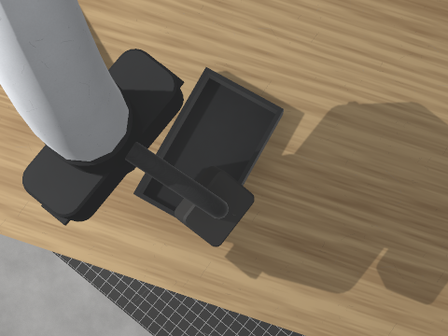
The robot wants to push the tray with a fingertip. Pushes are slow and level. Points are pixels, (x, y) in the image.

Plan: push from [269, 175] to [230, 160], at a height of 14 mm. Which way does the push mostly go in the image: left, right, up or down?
left

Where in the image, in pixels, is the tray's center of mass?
[210, 153]

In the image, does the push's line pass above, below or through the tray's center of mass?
Through it

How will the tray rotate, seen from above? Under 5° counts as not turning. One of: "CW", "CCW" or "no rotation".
no rotation
